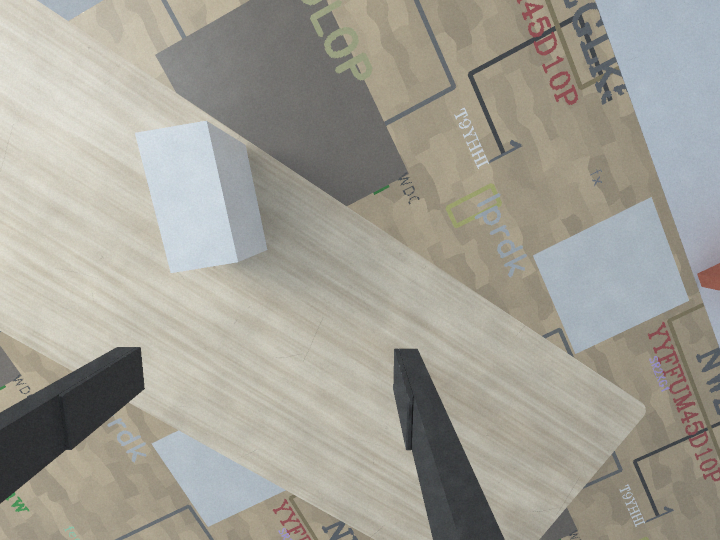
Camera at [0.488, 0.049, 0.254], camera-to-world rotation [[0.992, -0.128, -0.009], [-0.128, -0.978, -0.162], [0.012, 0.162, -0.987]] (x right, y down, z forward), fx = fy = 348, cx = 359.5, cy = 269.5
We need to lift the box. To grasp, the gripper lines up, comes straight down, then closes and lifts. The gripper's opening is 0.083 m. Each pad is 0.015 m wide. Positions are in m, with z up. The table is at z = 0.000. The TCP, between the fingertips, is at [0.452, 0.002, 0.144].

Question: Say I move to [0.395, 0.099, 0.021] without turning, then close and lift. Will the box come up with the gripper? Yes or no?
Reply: Yes

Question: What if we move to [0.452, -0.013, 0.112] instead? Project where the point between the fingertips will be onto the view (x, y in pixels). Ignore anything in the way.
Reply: [293, 368]

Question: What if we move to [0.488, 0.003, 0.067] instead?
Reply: [367, 296]
